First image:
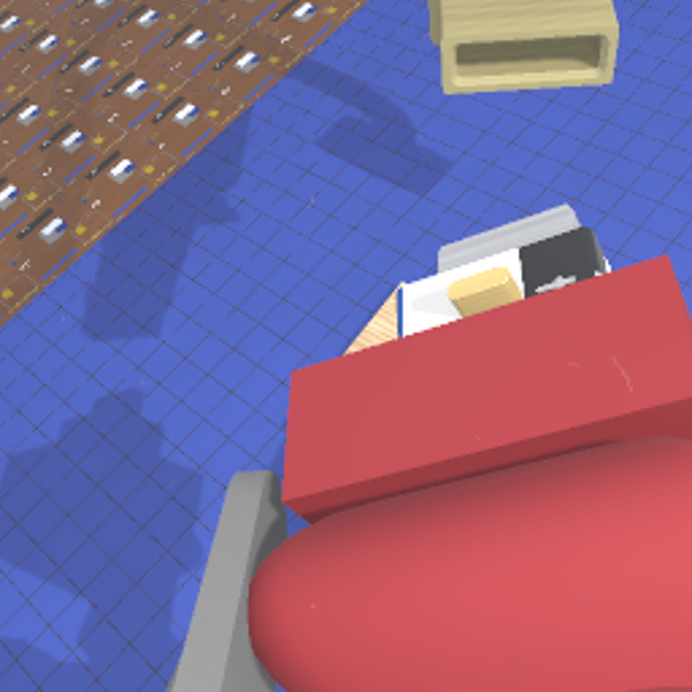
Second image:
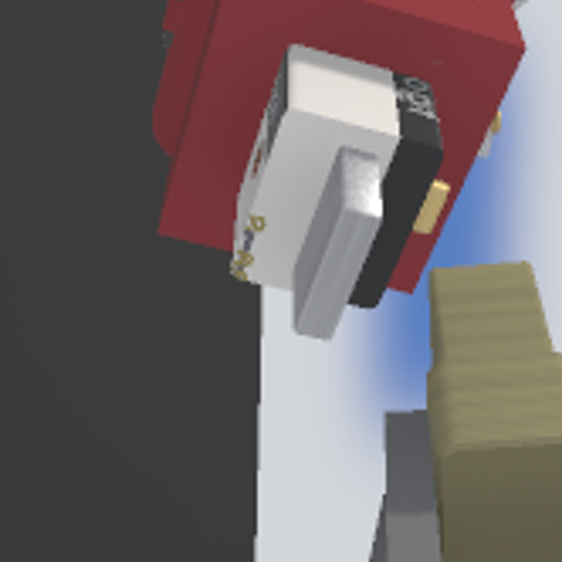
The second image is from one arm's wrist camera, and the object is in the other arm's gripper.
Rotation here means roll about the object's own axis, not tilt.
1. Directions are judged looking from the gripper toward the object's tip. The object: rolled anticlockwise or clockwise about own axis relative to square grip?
anticlockwise
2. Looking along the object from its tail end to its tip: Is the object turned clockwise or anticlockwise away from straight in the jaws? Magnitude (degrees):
anticlockwise, 22.3°
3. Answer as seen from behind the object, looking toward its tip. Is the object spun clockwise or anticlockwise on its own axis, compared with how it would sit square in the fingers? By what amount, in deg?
anticlockwise, 22.3°
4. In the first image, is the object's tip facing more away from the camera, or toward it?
away
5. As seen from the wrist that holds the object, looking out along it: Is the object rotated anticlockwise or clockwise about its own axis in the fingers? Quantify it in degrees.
anticlockwise, 22.3°
